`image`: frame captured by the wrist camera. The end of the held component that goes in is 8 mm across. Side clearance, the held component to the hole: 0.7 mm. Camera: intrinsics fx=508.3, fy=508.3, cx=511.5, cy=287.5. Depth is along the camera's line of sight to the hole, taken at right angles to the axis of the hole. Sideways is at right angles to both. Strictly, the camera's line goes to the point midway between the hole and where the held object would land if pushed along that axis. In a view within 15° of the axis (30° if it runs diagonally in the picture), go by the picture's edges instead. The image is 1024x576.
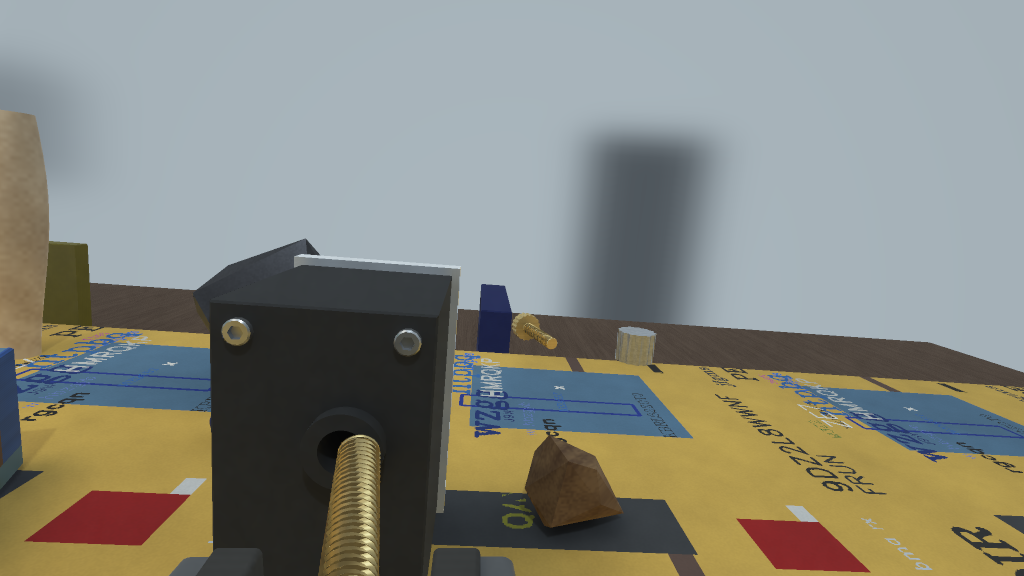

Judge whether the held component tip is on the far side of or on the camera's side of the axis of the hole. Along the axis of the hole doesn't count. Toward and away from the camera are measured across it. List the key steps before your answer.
Tip at (359, 452), hole at (341, 453)
Gap along the axis ≈ 0.8 mm
Pushed straight in, it lands at (360, 450)
Its miss has a component of 10.3 px towards the camera
Scale that way ≈ 4.9 px/mm
Offset = 10.3 / 4.9 = 2.1 mm
Answer: camera's side
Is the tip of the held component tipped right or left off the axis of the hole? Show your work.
Tip at (359, 452)
20 mm back along its center line: (353, 523)
If it were straight, that would be at (328, 516)
The difference has a component of 25.0 px right
At about 6.61 px/mm, that's 25.0 / 6.61 = 3.8 mm
Its back end leans asin(3.8 / 20) = 11° that way, so its tip points left
Answer: left
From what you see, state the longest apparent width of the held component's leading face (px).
42
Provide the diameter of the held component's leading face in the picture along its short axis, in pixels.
35
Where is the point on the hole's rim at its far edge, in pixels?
(331, 473)
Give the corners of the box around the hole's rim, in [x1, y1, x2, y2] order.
[317, 430, 366, 475]
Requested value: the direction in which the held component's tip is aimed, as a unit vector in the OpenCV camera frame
[-0.24, -0.24, 0.94]
